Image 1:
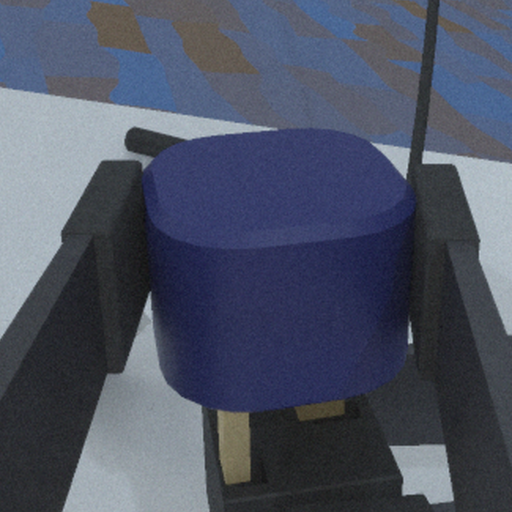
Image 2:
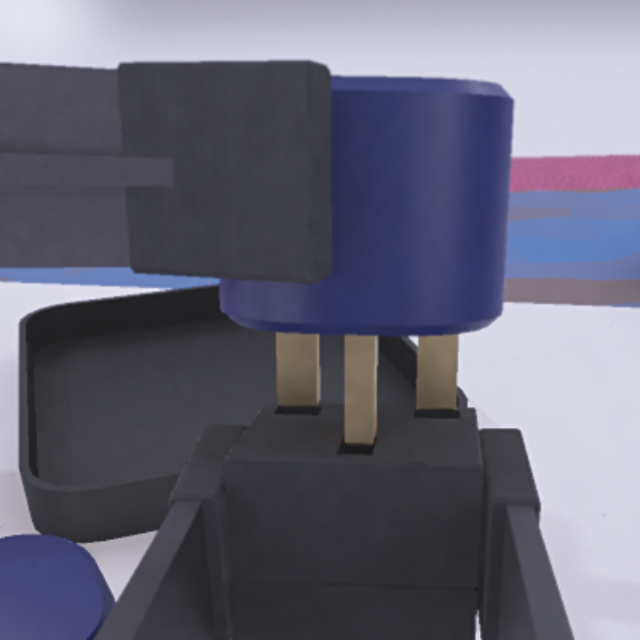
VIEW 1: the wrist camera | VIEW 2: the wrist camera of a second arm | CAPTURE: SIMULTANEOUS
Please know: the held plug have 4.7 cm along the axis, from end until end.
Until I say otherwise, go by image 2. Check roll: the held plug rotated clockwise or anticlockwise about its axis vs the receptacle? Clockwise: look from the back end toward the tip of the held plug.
Anticlockwise
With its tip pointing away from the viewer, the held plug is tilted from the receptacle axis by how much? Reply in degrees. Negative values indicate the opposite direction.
0
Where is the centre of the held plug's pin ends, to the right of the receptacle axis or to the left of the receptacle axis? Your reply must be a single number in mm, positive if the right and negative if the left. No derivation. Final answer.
0
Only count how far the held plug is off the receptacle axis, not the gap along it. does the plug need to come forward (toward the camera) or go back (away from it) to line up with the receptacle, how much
forward, 3 mm
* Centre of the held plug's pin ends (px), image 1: (277, 418)
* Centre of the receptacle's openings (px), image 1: (293, 417)
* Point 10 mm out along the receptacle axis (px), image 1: (292, 371)
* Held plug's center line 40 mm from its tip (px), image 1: (275, 215)
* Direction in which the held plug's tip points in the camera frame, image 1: [0.01, 0.91, 0.42]
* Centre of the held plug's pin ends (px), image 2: (364, 423)
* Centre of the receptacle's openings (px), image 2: (362, 429)
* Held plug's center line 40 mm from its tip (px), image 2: (366, 144)
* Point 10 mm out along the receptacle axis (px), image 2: (362, 363)
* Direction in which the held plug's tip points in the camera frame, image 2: [-0.02, 0.95, 0.30]
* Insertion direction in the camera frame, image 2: [-0.01, 0.95, 0.30]
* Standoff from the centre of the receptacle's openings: 0 mm
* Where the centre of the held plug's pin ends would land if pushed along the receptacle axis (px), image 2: (364, 424)
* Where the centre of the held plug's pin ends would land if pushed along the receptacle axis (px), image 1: (277, 419)
